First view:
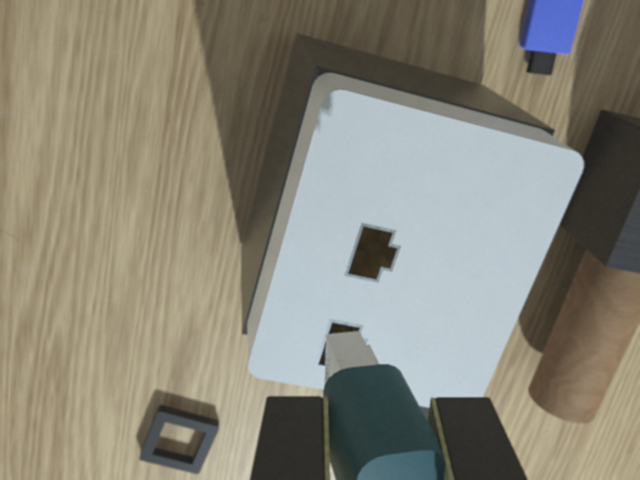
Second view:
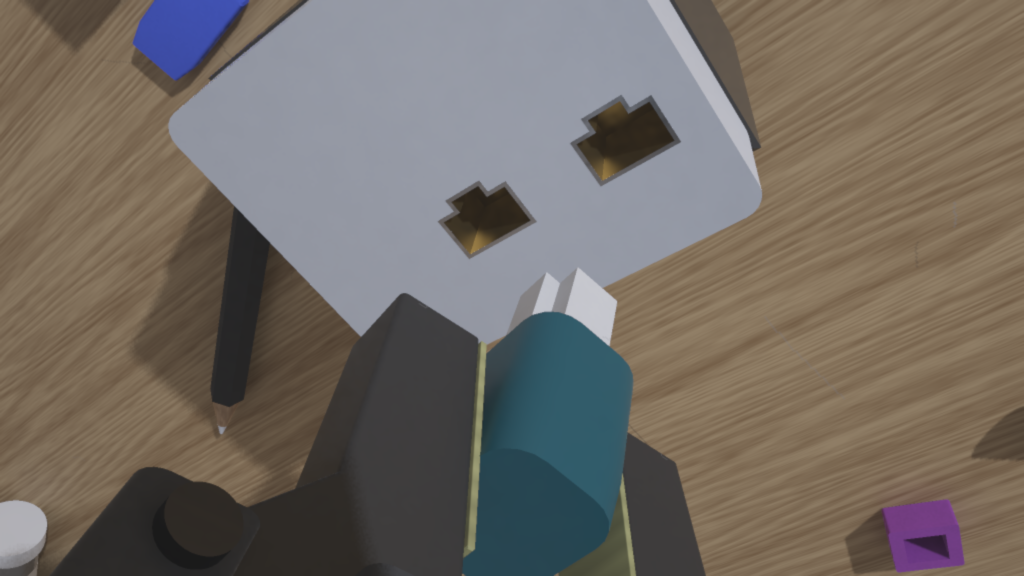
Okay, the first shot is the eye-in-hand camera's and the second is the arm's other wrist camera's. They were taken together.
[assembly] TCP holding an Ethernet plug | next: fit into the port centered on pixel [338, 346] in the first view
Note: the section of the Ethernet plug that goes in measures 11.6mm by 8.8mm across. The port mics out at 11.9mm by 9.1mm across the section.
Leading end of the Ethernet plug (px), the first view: (341, 357)
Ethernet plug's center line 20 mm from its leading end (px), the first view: (369, 424)
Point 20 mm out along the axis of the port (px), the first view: (351, 398)
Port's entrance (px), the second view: (625, 142)
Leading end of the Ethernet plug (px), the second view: (566, 310)
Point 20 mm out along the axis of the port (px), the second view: (621, 213)
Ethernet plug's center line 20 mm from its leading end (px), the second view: (539, 409)
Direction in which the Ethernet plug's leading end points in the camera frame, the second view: [0.20, -0.50, 0.84]
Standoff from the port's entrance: 24.2 mm
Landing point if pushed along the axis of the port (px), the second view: (579, 214)
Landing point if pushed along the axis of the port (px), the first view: (327, 297)
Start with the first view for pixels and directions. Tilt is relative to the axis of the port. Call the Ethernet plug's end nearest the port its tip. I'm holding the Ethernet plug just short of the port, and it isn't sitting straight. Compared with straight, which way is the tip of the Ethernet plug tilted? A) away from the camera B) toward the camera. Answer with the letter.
B
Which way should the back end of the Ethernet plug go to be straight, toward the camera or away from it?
Toward the camera, by 2°.
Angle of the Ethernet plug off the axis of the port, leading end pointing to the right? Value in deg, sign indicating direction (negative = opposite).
-6
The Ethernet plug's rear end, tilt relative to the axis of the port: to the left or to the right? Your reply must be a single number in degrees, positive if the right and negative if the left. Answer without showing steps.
+6
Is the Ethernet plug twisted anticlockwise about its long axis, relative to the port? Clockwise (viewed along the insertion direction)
Yes
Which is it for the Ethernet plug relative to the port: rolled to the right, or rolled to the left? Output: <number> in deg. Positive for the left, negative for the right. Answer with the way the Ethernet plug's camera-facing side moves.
+15
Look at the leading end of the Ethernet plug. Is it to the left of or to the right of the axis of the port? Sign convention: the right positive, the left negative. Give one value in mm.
0.0
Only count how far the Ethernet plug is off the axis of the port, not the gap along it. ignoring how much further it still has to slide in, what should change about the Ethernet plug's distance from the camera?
make it farther
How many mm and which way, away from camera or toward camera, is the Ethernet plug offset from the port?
13.4 mm toward the camera.
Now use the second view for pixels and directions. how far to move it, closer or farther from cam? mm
closer, 12.2 mm
